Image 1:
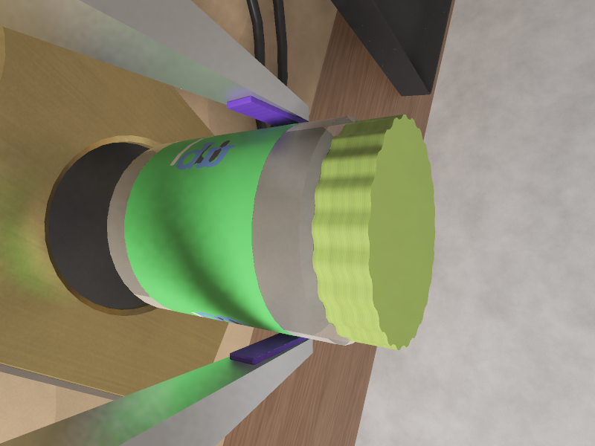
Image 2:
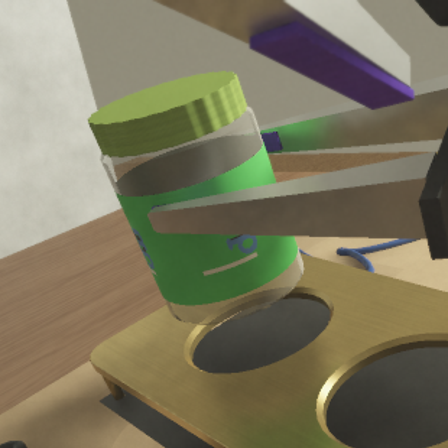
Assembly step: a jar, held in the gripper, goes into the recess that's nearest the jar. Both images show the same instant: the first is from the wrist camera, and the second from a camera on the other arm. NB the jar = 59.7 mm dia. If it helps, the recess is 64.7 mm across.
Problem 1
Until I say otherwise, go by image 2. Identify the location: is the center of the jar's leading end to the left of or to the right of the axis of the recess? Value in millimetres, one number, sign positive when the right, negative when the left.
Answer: -2.3
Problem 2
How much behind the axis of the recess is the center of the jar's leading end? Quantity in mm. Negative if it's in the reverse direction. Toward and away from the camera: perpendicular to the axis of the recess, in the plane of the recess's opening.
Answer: 1.3
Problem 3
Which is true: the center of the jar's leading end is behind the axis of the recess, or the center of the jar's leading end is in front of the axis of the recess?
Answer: behind
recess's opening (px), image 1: [142, 225]
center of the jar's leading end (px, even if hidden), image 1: [182, 226]
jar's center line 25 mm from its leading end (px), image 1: [233, 227]
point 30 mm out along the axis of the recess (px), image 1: [196, 226]
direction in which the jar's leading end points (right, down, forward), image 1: [-0.85, -0.01, 0.53]
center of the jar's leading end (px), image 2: [238, 289]
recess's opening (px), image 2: [258, 326]
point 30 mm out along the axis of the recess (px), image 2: [235, 267]
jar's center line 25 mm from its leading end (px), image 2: [217, 237]
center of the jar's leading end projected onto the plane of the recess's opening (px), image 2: [253, 327]
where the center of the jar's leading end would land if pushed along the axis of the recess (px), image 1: [148, 225]
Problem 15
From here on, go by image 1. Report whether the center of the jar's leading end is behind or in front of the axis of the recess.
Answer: behind
